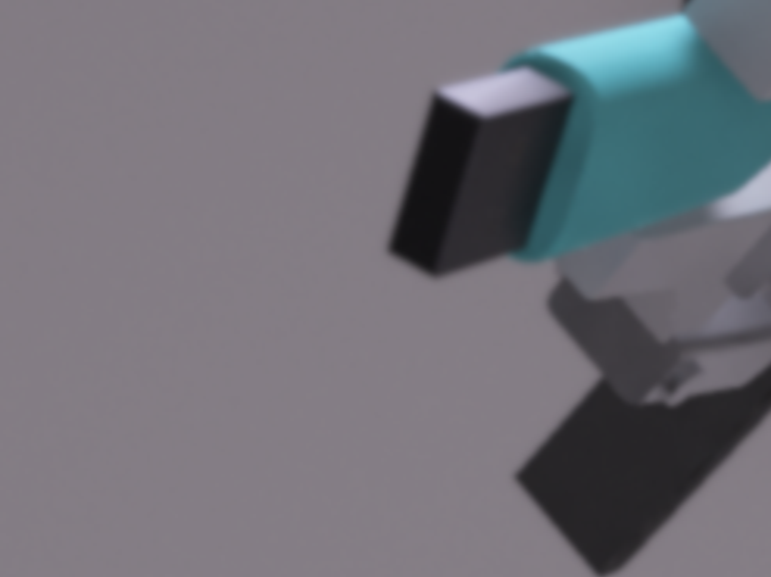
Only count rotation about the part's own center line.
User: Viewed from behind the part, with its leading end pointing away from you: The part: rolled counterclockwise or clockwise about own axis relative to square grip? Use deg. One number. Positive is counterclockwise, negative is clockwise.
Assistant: -20.4
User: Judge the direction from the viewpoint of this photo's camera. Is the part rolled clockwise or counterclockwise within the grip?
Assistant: Counterclockwise
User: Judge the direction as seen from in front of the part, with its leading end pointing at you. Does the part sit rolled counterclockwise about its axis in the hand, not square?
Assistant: Yes
